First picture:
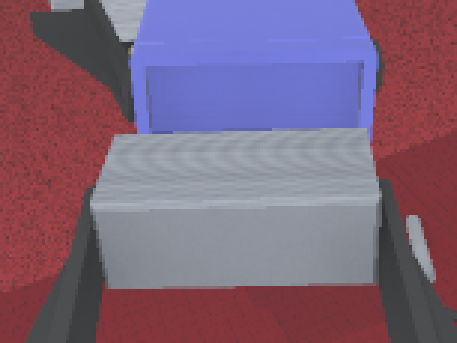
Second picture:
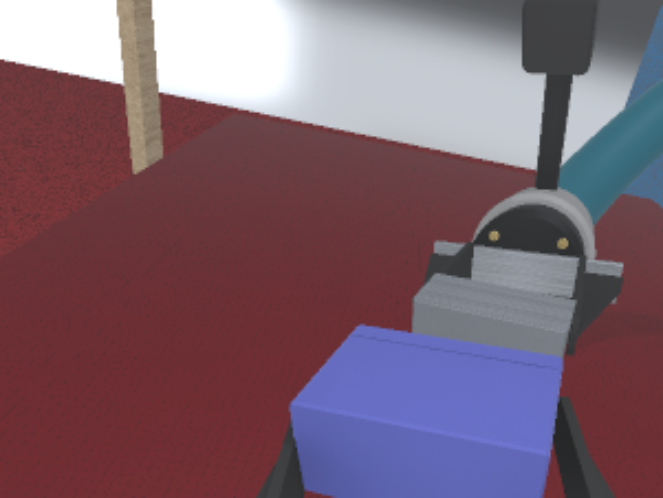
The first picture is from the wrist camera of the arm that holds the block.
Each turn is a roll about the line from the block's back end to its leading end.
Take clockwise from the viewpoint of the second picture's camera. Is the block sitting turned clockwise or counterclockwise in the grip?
Clockwise
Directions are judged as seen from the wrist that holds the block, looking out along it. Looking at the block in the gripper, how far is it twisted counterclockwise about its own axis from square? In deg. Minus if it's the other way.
2
